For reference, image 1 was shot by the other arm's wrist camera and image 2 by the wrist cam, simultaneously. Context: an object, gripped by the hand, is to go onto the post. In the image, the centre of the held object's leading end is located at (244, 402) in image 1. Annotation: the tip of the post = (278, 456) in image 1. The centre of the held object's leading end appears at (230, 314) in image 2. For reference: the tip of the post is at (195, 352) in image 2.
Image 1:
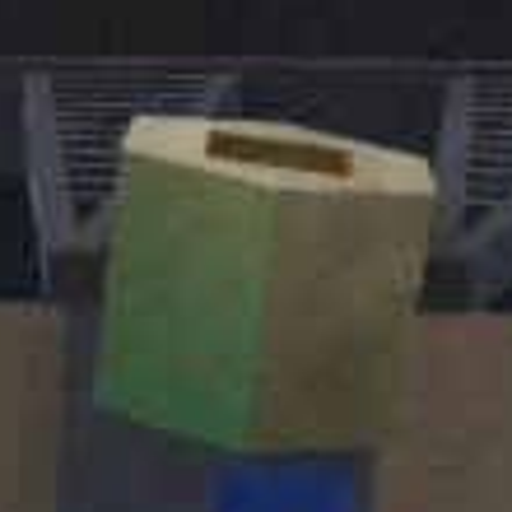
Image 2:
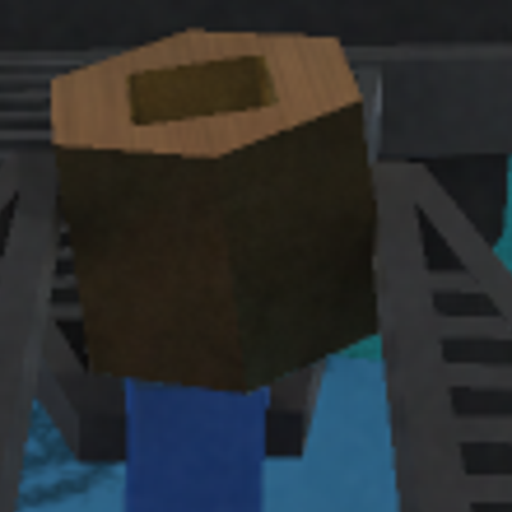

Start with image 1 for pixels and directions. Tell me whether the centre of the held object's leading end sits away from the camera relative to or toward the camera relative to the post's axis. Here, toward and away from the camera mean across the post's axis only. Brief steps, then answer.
Image 1: leading end at (244, 402), post at (278, 456)
Image 2: leading end at (230, 314), post at (195, 352)
Let g be the gap along the axis, d the offset away from image 1's camera, and s the offset to the right in image 1
s ≈ -3.2 mm
In image 1 it looks 5.1 mm out along the axis: 0.96 g + 0.29 d = 5.1
In image 2 it looks 3.7 mm out along the axis: 0.86 g - 0.51 d - 0.05 s = 3.7
Solving: g = 4.9 mm, d = 1.3 mm
So: Away
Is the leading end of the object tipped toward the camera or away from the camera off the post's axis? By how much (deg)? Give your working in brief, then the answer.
If it were straight, the object would be seen about 75° from end-on
It's seen about 73° from end-on
Its tail end leans 75 - 73 = 2° toward the camera, so its leading end points away from the camera
So: Away, 2 deg
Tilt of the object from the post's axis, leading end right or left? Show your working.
Leading end at (244, 402)
20 mm back along its center line: (274, 189)
If it were straight, that would be at (242, 185)
The difference has a component of 32.1 px right
At about 11.2 px/mm, that's 32.1 / 11.2 = 2.9 mm
Its tail end leans asin(2.9 / 20) = 8° that way, so its leading end points left
So: Left
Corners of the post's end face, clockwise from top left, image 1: (211, 438), (344, 437), (350, 476), (208, 477)
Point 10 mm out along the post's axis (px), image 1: (278, 351)
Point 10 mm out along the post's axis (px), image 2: (197, 261)
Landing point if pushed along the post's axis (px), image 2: (229, 359)
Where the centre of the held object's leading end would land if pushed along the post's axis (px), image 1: (244, 452)
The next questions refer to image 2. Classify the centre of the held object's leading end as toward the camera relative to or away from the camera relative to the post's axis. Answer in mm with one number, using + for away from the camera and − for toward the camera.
-1.0
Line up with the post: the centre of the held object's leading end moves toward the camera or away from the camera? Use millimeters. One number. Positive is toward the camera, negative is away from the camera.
-1.0
